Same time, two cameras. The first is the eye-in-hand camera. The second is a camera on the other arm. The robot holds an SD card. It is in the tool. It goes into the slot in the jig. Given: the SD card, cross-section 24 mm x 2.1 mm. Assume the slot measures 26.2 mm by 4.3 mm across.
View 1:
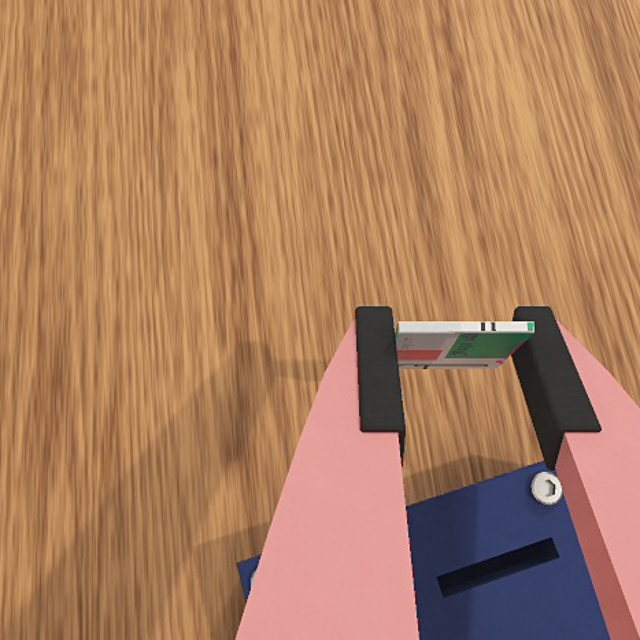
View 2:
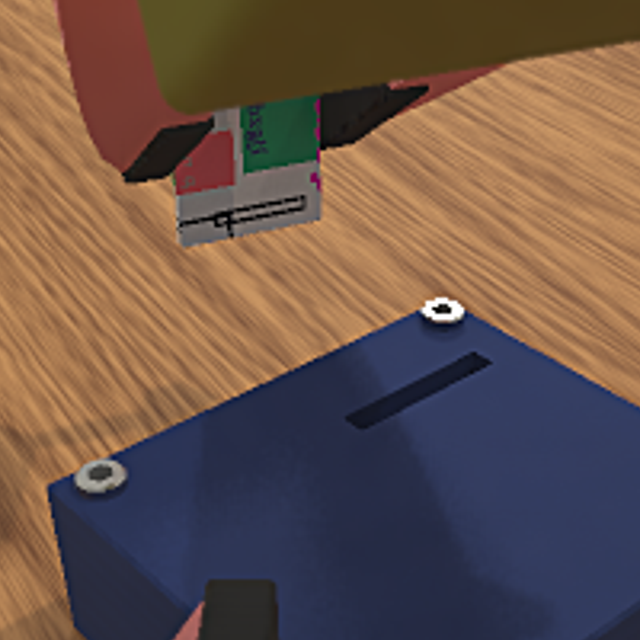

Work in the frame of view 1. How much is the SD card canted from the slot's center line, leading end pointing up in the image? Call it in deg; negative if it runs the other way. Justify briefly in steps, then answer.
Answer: Leading end at (441, 364)
30 mm back along its center line: (464, 329)
If it were straight, that would be at (463, 328)
The difference has a component of 0.9 px down in the image
At about 5.39 px/mm, that's 0.9 / 5.39 = 0.2 mm
Its rear end leans asin(0.2 / 30) = 0° that way
Final answer: 0
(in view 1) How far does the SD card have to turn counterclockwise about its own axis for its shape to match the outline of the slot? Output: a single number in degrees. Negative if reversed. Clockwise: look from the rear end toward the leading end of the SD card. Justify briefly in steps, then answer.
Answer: Across its leading end, its midline runs from (387, 364) to (495, 364)
Matched to the slot, that would run from (389, 380) to (492, 348)
So it's rolled about 17° clockwise
Final answer: 17
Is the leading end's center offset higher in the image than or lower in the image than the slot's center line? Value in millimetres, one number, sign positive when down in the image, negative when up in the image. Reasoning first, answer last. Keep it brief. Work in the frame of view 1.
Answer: Leading end at (441, 364), slot at (498, 567)
Gap along the axis ≈ 7.9 mm
Pushed straight in, it lands at (436, 371)
Its miss has a component of 195.5 px up in the image
Scale that way ≈ 4.7 px/mm
Offset = 195.5 / 4.7 = 41.6 mm
Final answer: -41.6
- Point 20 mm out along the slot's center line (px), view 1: (521, 573)
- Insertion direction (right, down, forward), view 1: [0.01, 0.35, 0.94]
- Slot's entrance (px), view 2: (420, 389)
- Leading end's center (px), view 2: (250, 231)
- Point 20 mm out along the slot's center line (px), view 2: (423, 268)
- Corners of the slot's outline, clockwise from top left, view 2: (342, 417), (473, 351), (493, 362), (362, 431)
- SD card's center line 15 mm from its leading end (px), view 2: (245, 144)
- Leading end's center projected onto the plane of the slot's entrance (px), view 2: (253, 274)
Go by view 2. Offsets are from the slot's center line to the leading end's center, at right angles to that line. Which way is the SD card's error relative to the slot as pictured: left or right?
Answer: Left
